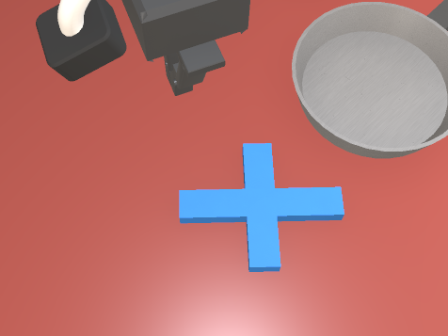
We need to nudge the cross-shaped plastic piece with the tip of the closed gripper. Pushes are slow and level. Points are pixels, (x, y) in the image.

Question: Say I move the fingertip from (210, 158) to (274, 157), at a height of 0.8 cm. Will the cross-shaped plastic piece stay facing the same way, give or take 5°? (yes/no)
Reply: no
